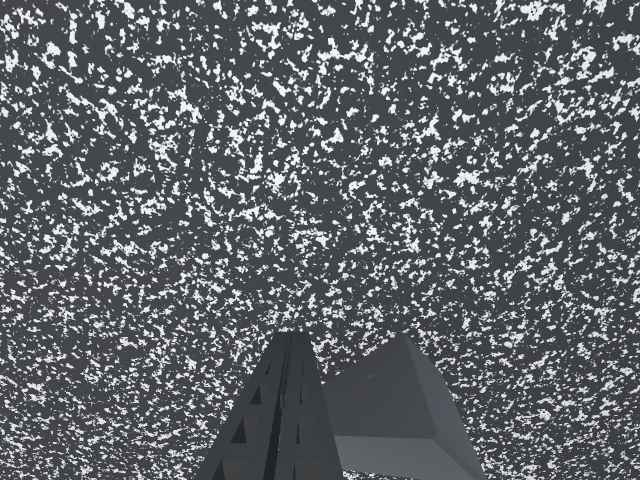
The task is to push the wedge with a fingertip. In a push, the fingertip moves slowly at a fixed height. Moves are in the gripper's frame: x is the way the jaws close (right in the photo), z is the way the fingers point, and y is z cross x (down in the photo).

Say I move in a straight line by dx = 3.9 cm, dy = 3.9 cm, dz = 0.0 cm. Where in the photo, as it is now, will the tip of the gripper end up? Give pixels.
[401, 424]

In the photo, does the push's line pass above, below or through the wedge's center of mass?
Above it

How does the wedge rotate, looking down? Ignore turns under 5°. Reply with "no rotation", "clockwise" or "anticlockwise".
clockwise

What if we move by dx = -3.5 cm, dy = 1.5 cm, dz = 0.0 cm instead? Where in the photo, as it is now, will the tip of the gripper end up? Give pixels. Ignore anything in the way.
[191, 373]

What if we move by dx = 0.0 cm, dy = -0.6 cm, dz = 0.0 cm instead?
[291, 322]

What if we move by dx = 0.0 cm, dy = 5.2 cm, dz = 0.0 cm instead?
[297, 448]

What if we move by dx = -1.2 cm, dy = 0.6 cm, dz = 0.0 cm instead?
[258, 353]
